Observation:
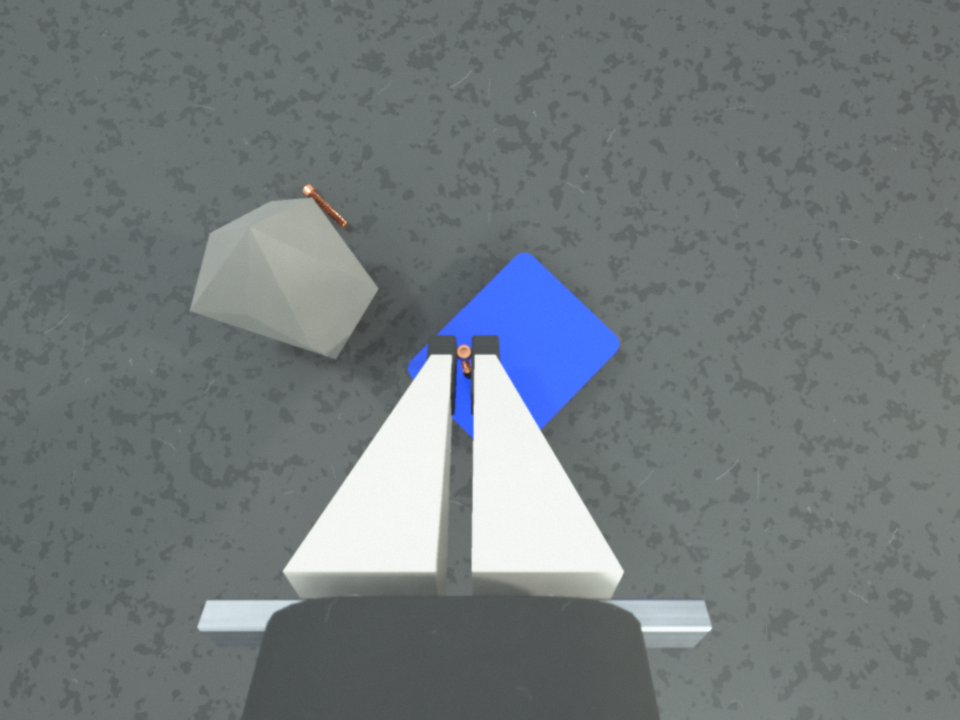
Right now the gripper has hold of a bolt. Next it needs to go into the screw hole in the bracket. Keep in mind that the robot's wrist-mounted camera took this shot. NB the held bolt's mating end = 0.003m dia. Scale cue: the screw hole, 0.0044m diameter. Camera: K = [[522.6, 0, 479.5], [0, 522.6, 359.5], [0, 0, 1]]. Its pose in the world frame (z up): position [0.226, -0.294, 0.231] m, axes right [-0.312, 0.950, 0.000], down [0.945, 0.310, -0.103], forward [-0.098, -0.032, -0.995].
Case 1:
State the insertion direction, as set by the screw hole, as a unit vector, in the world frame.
[0.00, 0.00, -1.00]

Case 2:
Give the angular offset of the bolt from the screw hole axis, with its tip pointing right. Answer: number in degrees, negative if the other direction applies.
1

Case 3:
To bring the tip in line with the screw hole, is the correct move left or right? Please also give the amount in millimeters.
0.8 mm right

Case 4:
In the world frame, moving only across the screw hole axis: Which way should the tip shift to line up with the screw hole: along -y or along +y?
+y

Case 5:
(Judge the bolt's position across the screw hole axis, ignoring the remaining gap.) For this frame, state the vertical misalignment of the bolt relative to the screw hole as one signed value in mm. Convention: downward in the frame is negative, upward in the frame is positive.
+1.0 mm

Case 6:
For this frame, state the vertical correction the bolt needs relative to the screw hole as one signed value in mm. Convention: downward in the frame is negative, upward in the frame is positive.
-1.0 mm

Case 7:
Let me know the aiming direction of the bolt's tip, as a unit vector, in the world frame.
[0.15, 0.06, -0.99]

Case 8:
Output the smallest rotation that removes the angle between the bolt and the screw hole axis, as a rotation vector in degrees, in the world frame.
[-4, 9, 0]

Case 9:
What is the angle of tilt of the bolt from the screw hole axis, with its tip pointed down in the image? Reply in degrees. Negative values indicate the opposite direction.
9

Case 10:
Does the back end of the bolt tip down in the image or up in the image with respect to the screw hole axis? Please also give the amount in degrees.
9 deg up

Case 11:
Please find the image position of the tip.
(466, 368)

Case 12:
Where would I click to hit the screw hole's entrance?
(469, 372)

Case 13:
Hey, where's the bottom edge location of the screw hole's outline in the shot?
(469, 378)

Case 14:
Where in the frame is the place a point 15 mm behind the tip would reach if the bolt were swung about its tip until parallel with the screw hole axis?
(465, 364)

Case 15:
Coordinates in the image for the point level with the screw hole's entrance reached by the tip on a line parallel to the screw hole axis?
(466, 369)

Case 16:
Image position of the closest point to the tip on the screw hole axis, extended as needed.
(468, 371)
